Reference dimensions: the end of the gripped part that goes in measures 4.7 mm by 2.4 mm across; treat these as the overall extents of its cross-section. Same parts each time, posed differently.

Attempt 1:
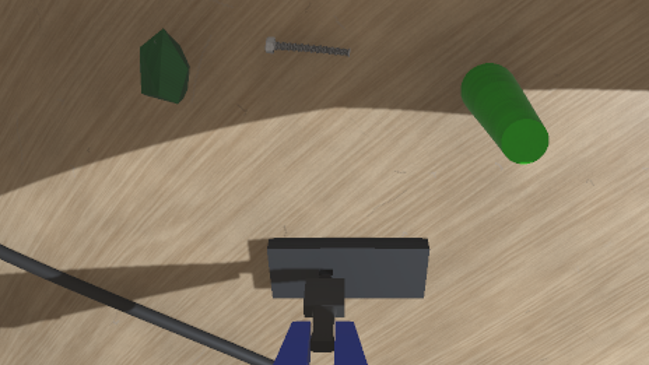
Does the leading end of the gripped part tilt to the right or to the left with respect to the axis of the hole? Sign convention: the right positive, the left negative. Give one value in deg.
0
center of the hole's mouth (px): (325, 272)

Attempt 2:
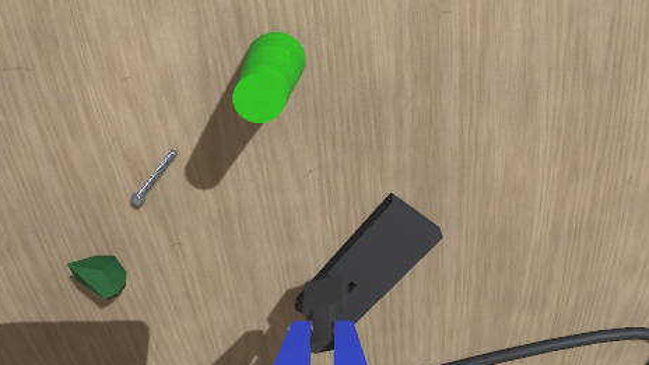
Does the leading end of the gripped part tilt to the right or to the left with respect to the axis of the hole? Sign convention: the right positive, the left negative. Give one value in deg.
1
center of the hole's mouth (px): (350, 287)

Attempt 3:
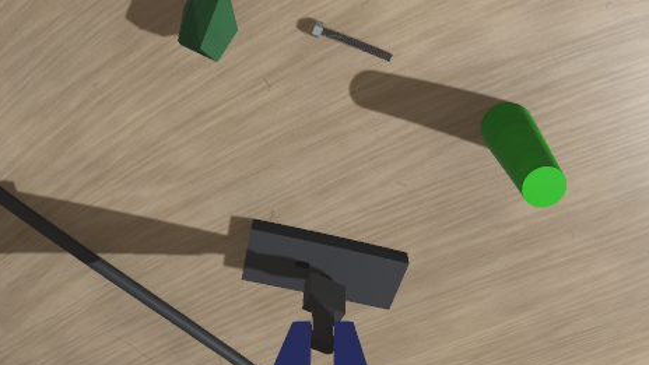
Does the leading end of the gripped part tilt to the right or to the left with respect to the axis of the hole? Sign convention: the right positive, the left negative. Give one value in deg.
0
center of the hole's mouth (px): (302, 264)
